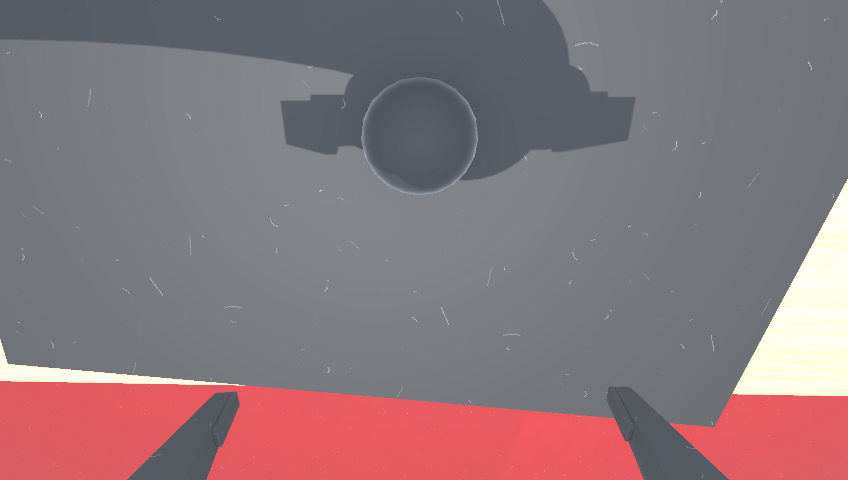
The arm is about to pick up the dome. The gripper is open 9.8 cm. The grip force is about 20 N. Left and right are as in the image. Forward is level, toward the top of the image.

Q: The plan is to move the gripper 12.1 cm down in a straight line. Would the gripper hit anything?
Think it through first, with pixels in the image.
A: Path of the gripper's tip: (423, 394) to (421, 212)
Height above the table: 14.5 cm to 2.4 cm
Nothing is in the way.
Answer: No
